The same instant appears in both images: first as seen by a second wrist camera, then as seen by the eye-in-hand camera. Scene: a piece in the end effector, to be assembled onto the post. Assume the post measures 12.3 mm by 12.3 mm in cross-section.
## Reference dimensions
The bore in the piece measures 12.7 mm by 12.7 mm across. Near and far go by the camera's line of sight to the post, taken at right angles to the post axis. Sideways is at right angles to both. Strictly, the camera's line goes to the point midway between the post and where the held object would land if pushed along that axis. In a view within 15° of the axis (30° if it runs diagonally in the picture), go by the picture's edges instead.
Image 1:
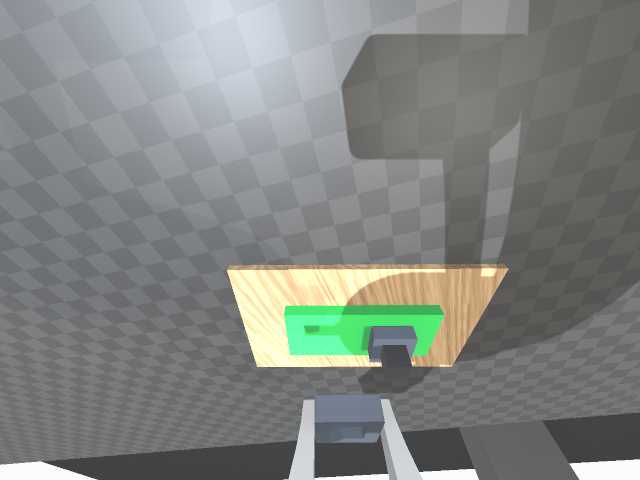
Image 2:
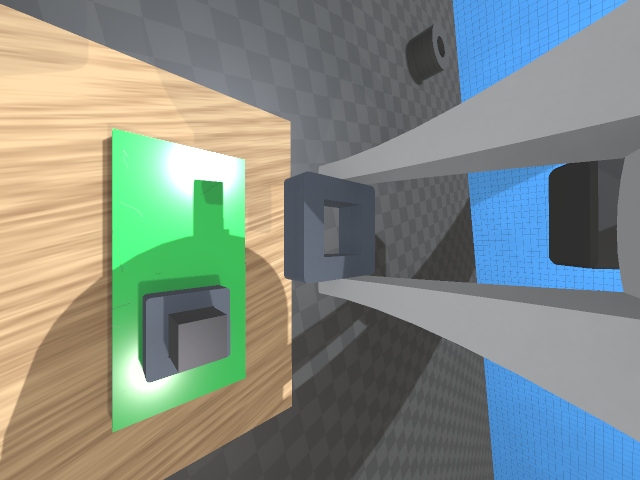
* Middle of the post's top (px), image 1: x=398, y=372
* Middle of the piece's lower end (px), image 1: x=345, y=406
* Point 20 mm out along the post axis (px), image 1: x=410, y=418
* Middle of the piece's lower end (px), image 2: x=321, y=230
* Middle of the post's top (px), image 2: x=204, y=342
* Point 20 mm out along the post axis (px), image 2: x=234, y=371
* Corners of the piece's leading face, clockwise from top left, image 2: x=283, y=178, x=352, y=191, x=352, y=270, x=283, y=279
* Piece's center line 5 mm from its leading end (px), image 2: x=334, y=229
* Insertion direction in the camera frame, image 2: [-0.67, 0.01, 0.74]
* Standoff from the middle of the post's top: 23.4 mm
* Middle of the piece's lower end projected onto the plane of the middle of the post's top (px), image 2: x=274, y=233
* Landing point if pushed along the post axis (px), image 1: x=341, y=349
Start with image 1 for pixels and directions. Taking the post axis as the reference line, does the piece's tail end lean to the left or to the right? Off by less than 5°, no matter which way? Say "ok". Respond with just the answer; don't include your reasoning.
ok
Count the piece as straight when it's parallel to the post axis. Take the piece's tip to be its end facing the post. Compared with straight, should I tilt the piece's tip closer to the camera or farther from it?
Farther from the camera.
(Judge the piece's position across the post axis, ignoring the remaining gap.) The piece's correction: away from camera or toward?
Away from the camera.
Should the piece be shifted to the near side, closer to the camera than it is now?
No
